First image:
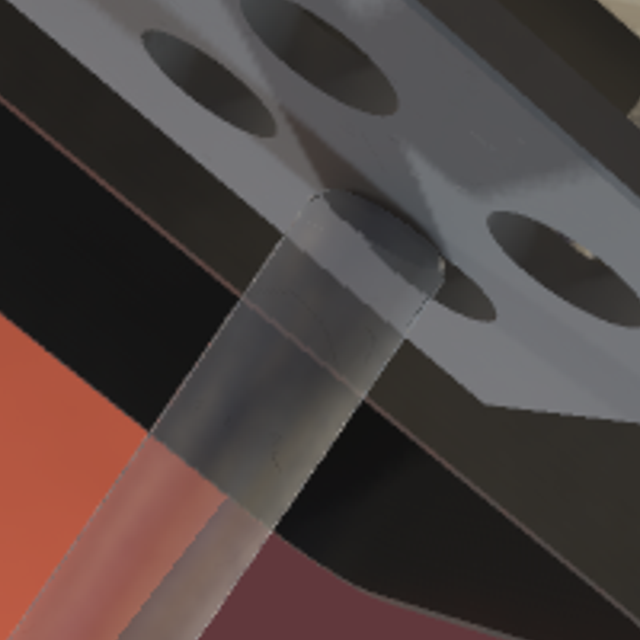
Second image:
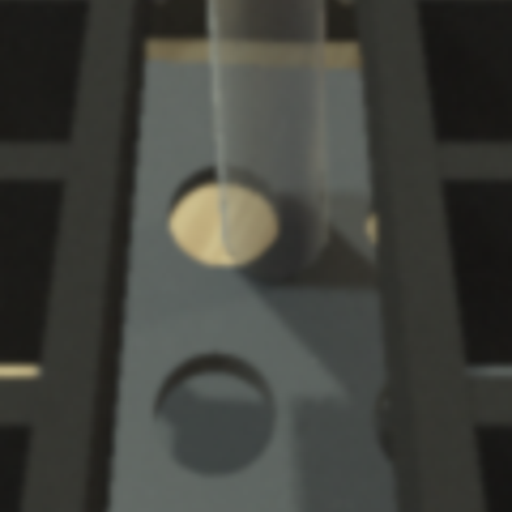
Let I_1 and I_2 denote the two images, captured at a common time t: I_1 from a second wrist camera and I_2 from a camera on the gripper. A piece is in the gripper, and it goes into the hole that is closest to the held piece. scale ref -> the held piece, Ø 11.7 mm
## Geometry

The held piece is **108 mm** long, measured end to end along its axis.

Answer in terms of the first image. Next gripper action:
Tilt the piece's tail end 3 degrees left, pivoting on its tip. Move the piece 4.6 mm right and 4.3 mm farther from the camera. Then slide it straight in.
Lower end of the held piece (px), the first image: (382, 229)
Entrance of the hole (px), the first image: (427, 271)
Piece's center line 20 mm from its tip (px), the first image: (230, 451)
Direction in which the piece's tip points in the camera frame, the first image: [0.56, -0.83, -0.03]
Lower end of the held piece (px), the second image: (274, 234)
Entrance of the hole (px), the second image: (224, 213)
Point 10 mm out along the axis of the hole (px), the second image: (226, 153)
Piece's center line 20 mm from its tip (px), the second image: (269, 110)
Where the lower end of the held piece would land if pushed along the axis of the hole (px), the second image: (274, 237)
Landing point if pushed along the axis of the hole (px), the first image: (386, 224)
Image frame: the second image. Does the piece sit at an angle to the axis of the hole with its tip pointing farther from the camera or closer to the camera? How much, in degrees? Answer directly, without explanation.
0 degrees
